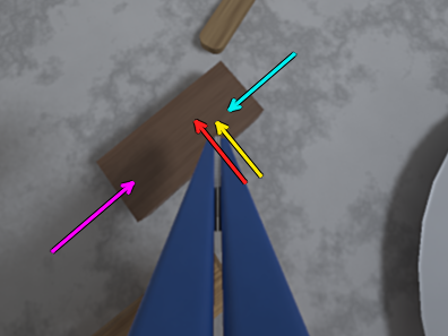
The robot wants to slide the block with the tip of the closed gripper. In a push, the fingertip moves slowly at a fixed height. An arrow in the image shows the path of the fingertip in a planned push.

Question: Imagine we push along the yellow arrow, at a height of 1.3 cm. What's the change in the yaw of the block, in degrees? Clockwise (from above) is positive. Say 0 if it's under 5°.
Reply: -21
